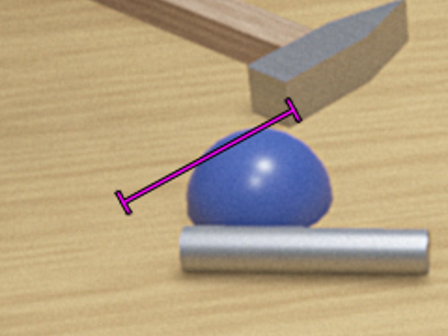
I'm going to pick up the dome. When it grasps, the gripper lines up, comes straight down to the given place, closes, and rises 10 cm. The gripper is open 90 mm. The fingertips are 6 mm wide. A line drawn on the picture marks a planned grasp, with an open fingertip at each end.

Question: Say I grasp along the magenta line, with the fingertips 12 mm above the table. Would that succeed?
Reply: No.
